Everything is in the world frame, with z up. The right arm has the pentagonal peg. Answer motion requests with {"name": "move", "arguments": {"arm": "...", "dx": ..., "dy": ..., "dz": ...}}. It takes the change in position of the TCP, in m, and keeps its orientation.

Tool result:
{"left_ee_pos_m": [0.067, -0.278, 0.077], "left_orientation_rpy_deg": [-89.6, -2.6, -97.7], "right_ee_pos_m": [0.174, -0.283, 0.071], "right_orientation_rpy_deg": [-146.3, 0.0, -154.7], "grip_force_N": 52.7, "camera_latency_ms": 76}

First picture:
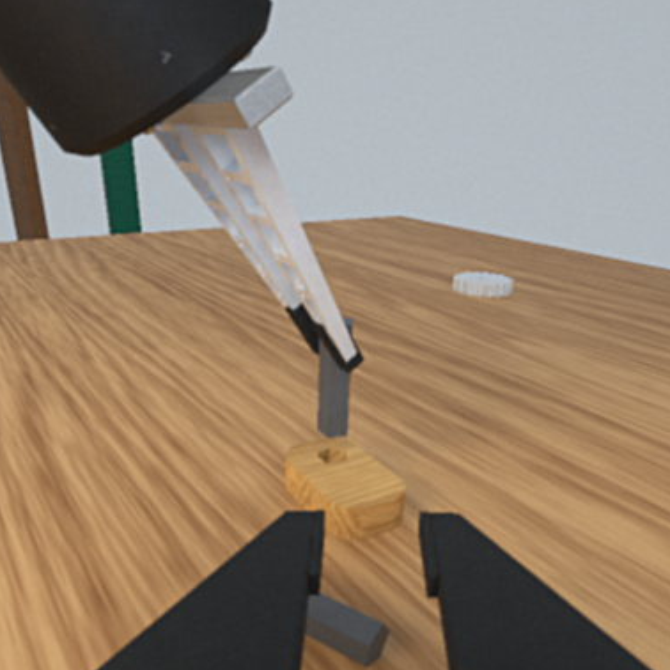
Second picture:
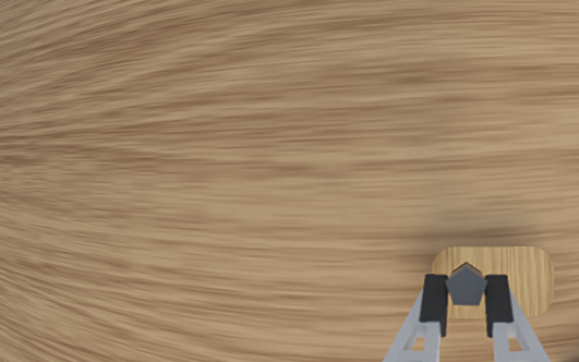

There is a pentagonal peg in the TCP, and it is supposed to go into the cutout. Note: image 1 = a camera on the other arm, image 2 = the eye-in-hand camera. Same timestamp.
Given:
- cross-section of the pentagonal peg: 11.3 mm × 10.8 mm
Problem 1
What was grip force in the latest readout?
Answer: 52.7 N
